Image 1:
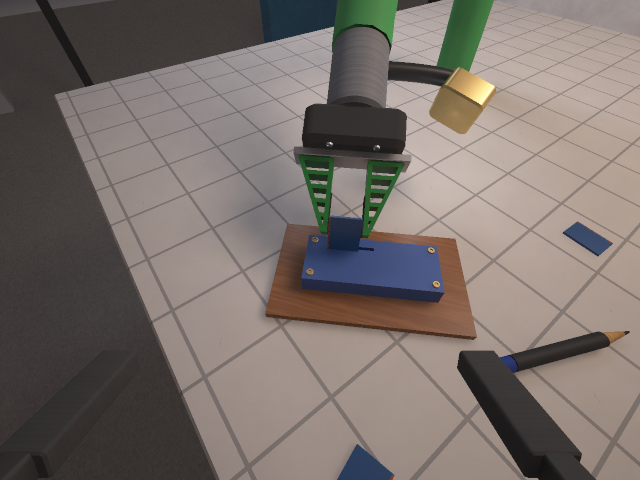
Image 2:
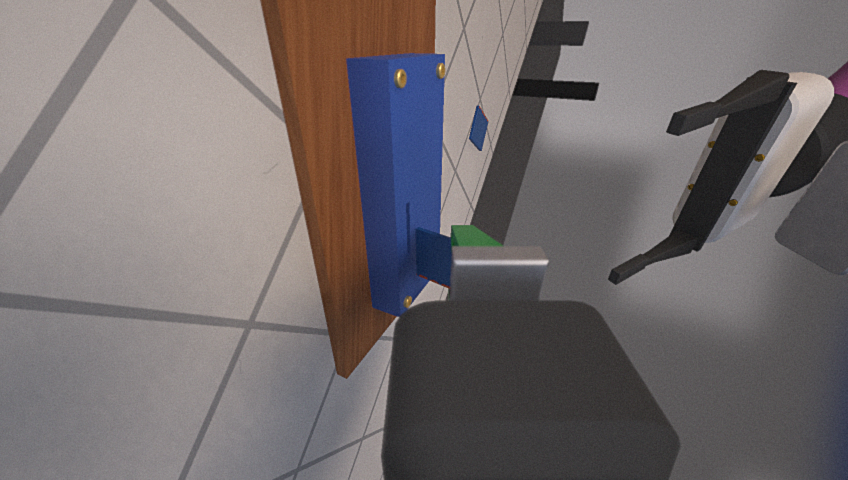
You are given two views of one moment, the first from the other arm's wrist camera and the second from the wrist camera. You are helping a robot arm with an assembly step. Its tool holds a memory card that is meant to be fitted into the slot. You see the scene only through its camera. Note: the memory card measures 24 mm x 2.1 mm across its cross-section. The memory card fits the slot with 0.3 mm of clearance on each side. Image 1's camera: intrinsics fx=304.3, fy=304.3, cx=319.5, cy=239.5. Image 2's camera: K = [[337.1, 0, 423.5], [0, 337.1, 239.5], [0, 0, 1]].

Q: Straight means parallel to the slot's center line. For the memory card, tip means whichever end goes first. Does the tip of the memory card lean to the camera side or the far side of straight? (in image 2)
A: It leans to the far side, by 6.2°.
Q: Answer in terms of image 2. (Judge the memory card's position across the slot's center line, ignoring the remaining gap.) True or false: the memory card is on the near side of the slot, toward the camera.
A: False
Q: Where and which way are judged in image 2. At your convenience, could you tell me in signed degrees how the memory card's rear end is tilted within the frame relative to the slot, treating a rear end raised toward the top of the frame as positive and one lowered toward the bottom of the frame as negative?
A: -4.1°
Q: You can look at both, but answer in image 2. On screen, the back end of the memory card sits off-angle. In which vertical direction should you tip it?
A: Up
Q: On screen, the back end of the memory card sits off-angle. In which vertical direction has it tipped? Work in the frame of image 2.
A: Down
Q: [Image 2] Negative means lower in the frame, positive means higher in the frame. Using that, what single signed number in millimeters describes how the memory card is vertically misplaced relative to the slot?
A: -8 mm
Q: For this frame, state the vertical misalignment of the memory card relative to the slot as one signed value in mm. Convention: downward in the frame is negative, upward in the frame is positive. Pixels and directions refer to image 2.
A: -8 mm
